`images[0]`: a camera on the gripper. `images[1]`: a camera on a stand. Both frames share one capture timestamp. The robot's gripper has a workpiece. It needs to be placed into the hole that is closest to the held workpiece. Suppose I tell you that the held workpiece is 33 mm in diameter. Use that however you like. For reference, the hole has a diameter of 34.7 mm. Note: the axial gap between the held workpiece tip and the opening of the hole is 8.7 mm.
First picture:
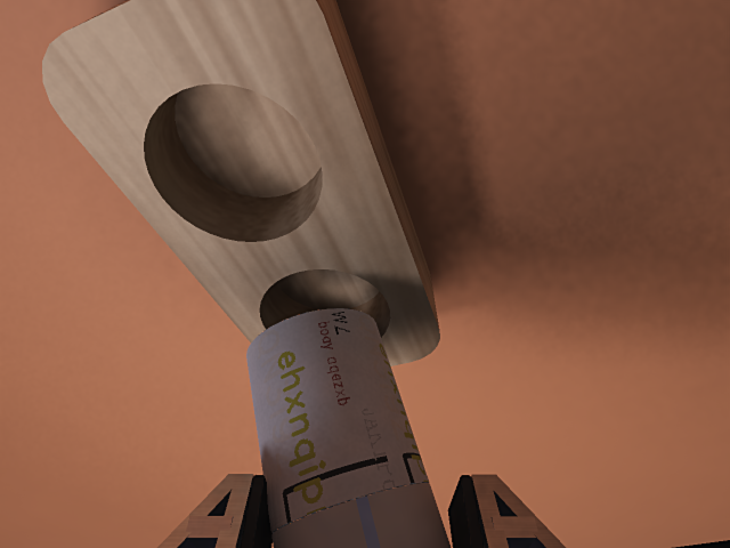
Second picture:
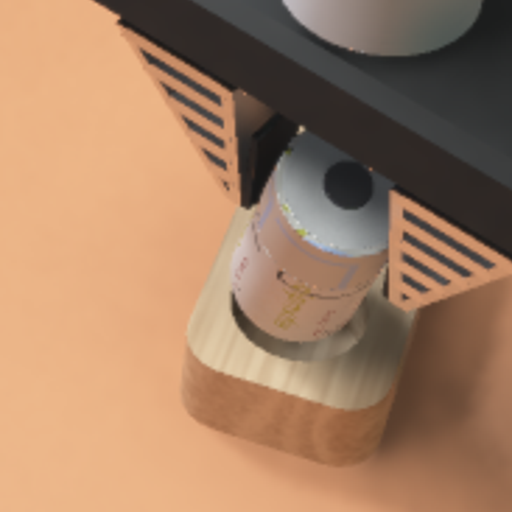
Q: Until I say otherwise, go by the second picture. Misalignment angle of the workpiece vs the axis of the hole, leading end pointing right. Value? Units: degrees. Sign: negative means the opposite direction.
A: -8

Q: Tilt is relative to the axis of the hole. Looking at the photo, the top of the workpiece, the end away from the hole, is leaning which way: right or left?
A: right

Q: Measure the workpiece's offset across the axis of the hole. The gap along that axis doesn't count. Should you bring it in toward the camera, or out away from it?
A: In toward the camera

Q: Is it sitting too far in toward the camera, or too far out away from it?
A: Too far out away from it

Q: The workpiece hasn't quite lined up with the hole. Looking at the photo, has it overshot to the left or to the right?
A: It has overshot to the left.

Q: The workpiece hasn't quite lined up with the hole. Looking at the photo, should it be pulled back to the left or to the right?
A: It should be pulled back to the right.

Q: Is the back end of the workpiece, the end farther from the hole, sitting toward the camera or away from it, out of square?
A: Toward the camera

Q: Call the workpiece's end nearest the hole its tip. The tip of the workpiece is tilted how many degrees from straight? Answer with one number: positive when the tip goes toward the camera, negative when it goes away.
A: -20°
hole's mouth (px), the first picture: (325, 317)
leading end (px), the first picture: (313, 342)
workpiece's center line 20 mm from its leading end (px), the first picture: (332, 421)
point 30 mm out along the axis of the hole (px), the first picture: (316, 422)
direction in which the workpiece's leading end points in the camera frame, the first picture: [-0.27, -0.80, 0.53]
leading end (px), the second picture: (296, 277)
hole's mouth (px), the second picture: (299, 305)
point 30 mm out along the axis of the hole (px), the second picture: (313, 225)
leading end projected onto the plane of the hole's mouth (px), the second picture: (292, 300)
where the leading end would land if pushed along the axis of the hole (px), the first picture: (316, 317)
